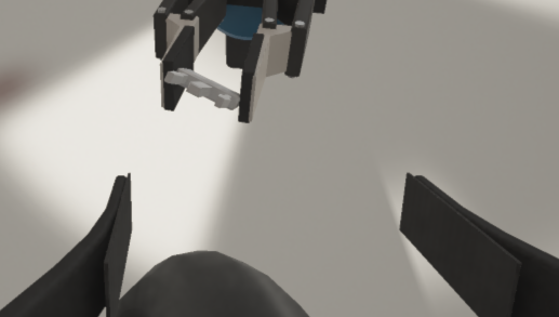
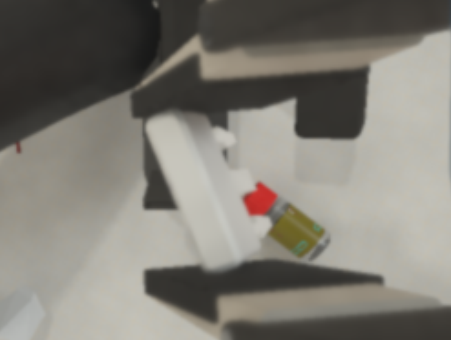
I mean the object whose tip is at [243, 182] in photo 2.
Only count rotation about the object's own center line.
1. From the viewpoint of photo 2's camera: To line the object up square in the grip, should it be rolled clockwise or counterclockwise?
clockwise
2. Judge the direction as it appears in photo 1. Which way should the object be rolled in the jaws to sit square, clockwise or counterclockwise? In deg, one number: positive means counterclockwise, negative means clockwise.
+18
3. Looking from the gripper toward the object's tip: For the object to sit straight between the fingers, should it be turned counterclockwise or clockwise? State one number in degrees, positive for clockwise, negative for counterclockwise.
+18
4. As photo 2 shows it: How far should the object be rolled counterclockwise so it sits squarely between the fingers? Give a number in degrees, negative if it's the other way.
-18
